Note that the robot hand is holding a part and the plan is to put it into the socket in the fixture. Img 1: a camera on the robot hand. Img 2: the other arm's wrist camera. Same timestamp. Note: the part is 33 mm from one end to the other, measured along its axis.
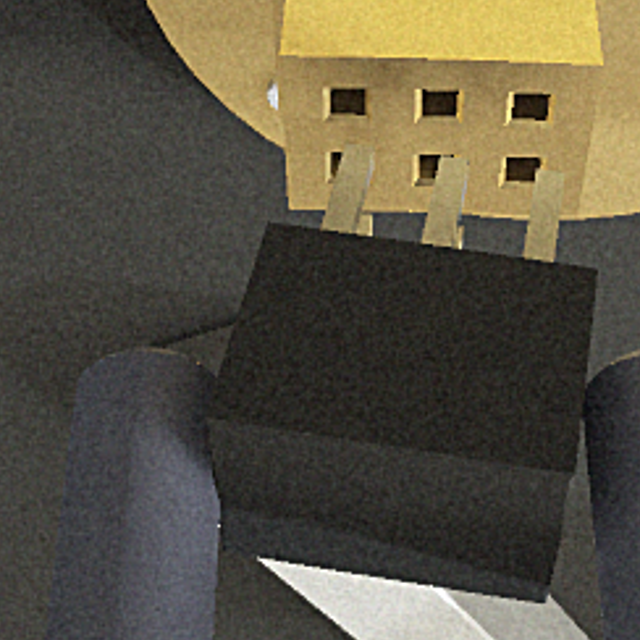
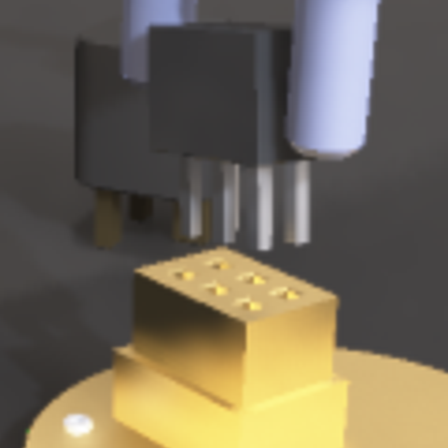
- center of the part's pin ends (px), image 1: (451, 202)
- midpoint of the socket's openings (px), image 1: (437, 139)
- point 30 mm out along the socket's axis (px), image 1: (437, 419)
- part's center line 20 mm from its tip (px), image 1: (414, 381)
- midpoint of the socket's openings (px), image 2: (234, 283)
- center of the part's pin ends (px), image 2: (243, 238)
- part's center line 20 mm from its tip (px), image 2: (242, 110)
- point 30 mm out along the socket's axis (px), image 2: (244, 99)
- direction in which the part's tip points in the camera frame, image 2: [0.00, 0.96, 0.26]
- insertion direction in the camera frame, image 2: [-0.07, 0.91, 0.41]
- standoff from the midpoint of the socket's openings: 7.8 mm
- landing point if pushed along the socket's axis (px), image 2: (241, 285)
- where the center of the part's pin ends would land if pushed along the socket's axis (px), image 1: (450, 137)

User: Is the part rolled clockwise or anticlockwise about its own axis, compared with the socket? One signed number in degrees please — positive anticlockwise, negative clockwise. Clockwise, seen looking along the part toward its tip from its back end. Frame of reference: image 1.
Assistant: 0

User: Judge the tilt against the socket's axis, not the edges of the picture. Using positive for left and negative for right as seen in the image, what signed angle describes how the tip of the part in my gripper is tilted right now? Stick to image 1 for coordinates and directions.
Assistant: -9°

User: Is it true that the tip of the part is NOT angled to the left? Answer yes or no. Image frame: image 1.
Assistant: yes

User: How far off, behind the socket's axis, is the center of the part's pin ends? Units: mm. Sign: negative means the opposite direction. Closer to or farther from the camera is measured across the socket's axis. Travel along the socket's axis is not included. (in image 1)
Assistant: -0.2

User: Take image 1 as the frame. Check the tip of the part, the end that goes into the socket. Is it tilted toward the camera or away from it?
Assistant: Away from it
